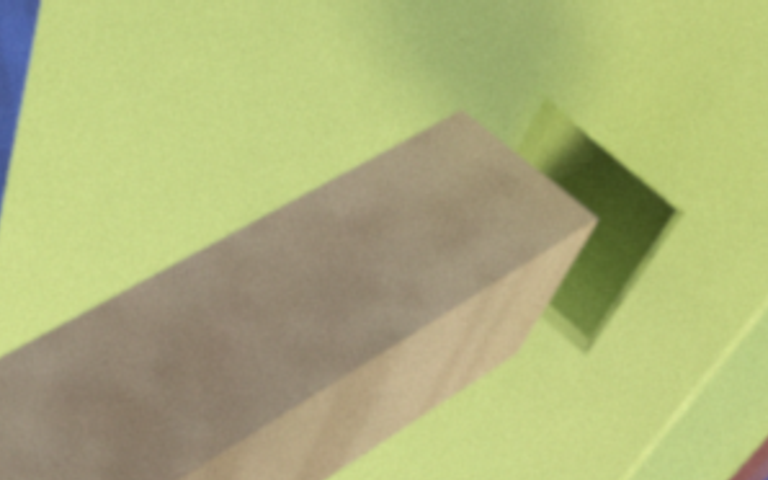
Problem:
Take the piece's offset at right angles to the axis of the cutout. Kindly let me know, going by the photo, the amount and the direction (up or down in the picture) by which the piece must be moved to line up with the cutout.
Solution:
Down, 1.7 mm

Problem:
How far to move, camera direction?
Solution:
0.8 mm away from the camera.

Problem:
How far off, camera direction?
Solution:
0.8 mm too close to the camera.

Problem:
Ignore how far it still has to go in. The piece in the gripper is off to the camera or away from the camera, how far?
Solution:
To the camera, 0.8 mm.
